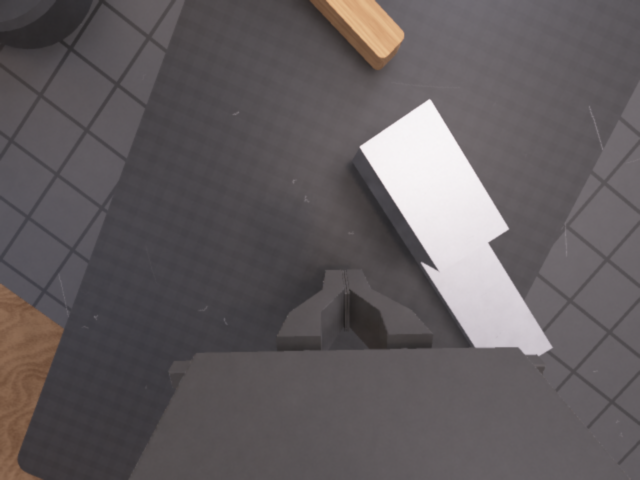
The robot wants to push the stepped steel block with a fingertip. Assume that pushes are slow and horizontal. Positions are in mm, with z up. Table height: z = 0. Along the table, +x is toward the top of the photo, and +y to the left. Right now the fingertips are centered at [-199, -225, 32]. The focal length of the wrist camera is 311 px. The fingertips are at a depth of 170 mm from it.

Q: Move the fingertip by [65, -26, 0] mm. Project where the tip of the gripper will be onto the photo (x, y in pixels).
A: [394, 166]

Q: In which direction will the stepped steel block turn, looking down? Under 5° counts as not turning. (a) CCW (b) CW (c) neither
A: b

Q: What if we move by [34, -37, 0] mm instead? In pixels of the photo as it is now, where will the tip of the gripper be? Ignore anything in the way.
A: [412, 225]

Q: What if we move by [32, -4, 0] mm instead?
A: [352, 229]

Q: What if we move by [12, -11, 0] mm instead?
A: [364, 266]
